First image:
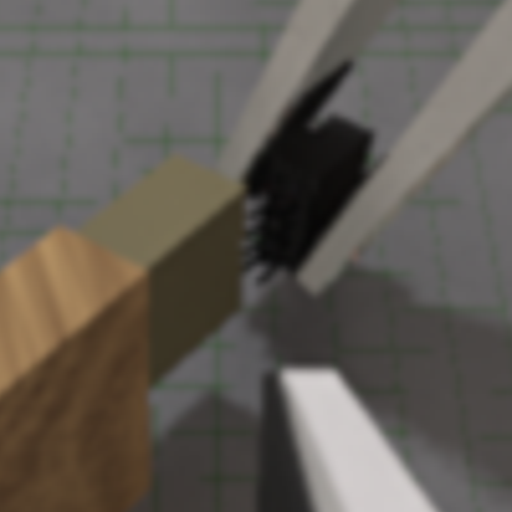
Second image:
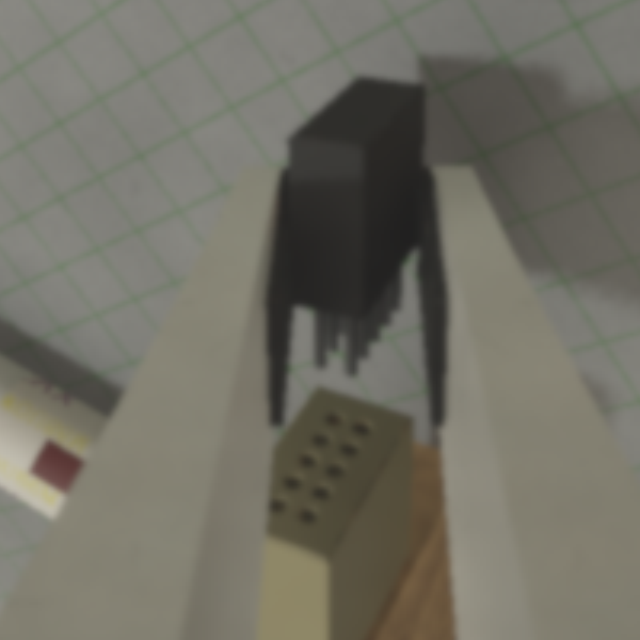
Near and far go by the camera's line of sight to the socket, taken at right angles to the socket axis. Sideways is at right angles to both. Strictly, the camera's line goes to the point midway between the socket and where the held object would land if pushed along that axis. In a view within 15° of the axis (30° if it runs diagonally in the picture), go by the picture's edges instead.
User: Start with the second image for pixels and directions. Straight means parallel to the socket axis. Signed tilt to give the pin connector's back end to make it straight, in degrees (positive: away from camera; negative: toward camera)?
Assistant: -8.2°
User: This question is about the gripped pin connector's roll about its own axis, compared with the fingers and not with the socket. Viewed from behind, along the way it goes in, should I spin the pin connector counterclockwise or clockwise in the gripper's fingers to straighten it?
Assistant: counterclockwise
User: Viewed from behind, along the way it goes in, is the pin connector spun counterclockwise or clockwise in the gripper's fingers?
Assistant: clockwise
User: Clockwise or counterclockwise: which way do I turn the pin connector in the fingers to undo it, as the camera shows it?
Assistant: counterclockwise
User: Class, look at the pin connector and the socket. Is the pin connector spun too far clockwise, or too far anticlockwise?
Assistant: anticlockwise
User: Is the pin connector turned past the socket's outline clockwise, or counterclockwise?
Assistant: counterclockwise
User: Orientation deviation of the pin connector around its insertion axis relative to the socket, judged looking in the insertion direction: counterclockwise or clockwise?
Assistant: counterclockwise
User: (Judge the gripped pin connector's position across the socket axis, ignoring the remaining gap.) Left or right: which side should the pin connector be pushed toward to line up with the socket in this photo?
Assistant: left
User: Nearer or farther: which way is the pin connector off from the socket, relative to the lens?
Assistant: Farther
